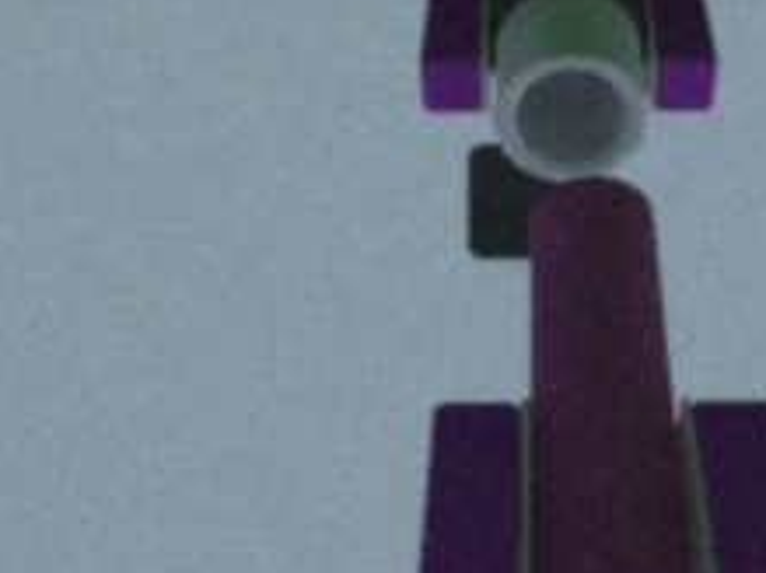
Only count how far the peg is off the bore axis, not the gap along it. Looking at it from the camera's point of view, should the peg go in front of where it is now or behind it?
behind

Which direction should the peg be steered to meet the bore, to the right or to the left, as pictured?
It should be steered to the left.

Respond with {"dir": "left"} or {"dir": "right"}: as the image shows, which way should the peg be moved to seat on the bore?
{"dir": "left"}

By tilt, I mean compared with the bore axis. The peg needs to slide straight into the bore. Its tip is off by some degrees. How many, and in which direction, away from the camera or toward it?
3.6 degrees, toward the camera.
